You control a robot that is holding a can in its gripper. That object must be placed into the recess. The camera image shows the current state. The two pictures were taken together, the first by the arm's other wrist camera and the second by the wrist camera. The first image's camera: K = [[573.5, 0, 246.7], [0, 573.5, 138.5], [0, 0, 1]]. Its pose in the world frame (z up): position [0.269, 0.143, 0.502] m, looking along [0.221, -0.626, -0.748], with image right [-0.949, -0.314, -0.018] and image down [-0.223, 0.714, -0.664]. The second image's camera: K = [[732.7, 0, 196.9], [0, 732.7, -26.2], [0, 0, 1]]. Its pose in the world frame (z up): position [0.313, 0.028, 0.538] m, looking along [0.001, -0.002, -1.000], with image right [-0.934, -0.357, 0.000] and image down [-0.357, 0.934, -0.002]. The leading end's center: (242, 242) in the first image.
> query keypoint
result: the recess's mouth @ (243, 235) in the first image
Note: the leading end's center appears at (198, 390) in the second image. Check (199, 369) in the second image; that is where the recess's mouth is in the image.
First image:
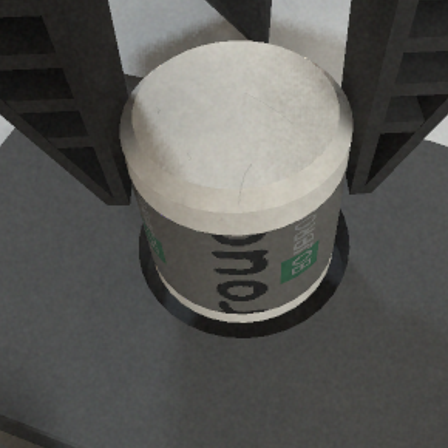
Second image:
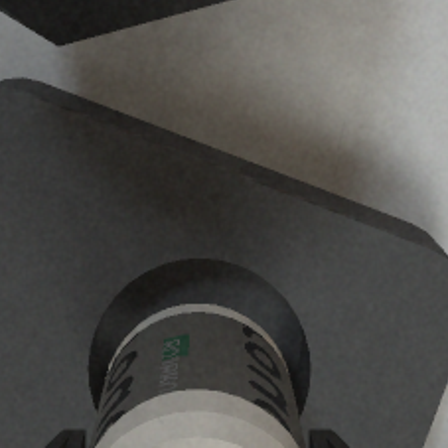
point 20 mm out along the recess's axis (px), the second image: (199, 444)
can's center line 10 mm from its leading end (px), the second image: (197, 427)
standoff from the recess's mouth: 1.9 mm
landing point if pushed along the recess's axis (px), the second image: (198, 384)
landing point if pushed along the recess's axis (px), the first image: (243, 248)
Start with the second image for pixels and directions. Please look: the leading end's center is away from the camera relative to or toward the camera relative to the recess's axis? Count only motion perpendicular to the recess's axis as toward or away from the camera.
away
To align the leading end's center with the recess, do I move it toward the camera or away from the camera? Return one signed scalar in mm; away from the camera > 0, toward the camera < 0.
-2.5
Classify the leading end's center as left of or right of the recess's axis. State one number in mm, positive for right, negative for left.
-0.2
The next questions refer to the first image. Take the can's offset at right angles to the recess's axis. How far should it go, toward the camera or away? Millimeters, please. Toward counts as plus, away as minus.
-2.6 mm
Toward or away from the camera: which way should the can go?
Away from the camera
